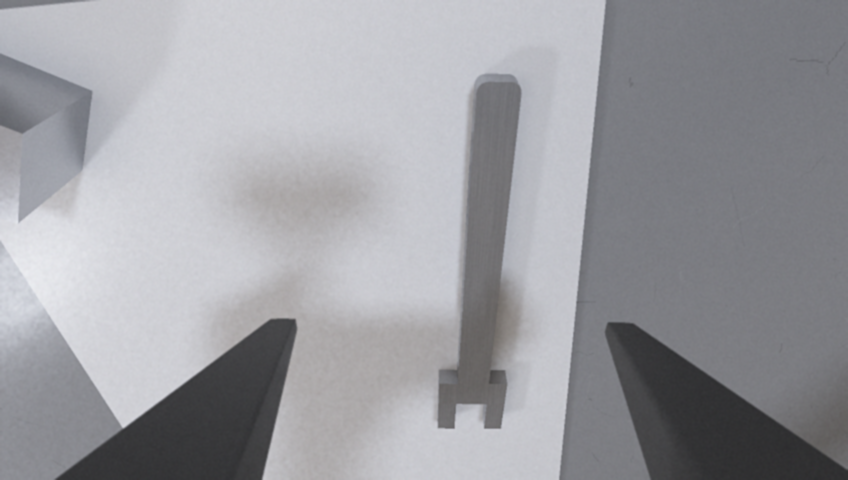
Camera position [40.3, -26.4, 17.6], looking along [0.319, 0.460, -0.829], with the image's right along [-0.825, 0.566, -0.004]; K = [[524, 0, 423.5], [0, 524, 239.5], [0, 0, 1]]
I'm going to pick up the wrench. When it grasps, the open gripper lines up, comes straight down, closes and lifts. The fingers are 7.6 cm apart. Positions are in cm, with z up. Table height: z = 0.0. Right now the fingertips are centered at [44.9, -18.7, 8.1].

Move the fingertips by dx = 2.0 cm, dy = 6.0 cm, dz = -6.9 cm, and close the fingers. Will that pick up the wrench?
No

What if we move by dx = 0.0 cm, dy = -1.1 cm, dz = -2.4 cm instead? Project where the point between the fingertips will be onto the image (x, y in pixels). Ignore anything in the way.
[425, 239]

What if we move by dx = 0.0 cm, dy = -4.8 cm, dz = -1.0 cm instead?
[330, 160]

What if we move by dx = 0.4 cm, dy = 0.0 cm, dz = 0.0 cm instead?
[436, 333]

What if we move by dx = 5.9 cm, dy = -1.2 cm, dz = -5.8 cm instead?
[291, 262]

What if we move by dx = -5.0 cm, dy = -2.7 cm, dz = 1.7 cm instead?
[623, 173]

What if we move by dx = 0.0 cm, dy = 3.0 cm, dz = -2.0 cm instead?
[502, 339]

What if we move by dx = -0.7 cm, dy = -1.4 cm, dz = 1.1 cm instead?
[446, 307]
